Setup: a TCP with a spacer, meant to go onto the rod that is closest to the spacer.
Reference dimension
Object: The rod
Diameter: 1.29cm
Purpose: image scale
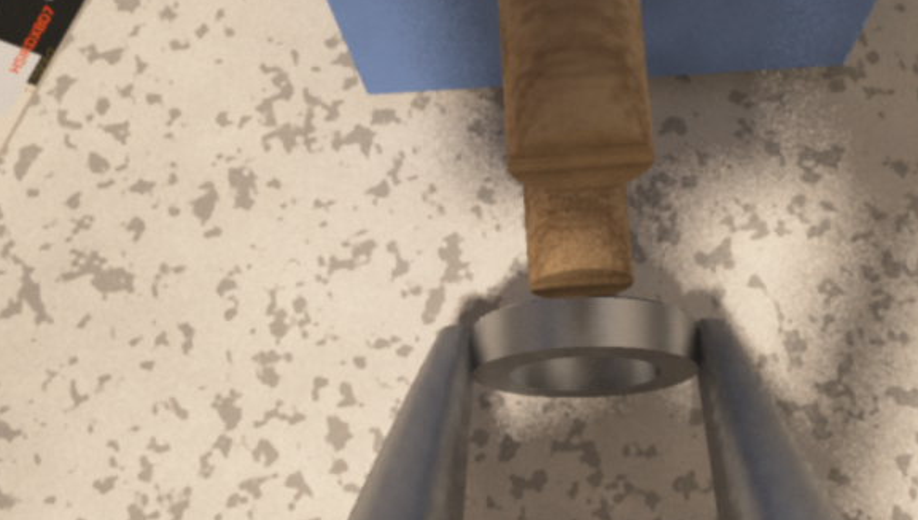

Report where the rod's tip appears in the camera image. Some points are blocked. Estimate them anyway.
x=581, y=285

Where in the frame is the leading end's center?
x=584, y=328

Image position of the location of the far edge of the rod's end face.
x=582, y=300

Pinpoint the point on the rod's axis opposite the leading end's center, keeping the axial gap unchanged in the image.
x=583, y=314

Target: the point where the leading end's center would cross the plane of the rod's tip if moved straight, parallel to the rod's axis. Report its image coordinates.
x=582, y=300

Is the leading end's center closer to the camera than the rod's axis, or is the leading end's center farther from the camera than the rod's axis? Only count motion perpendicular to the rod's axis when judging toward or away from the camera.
farther

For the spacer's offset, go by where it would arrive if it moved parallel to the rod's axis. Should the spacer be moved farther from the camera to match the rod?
No

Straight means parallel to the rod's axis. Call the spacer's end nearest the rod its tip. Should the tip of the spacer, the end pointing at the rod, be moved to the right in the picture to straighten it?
No

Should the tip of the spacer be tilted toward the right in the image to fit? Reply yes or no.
no

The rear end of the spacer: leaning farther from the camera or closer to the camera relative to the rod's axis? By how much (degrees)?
closer, 1 degree

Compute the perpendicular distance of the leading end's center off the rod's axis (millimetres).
7 mm
